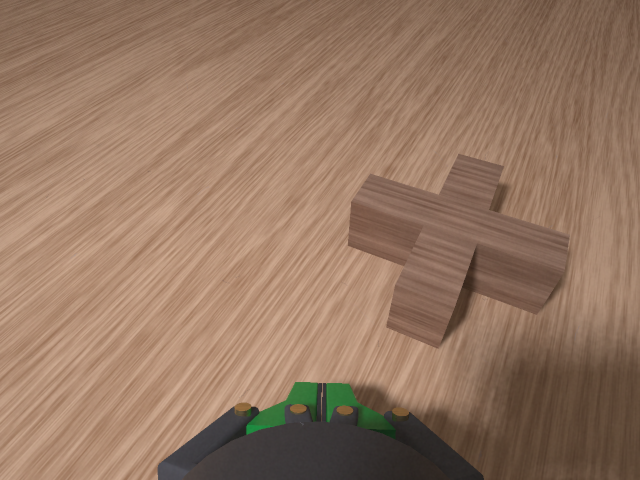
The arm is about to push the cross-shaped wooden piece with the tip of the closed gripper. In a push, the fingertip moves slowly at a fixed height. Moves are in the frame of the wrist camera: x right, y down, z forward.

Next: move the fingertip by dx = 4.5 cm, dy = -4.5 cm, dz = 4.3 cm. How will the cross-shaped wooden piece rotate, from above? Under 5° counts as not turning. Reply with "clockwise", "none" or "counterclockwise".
none
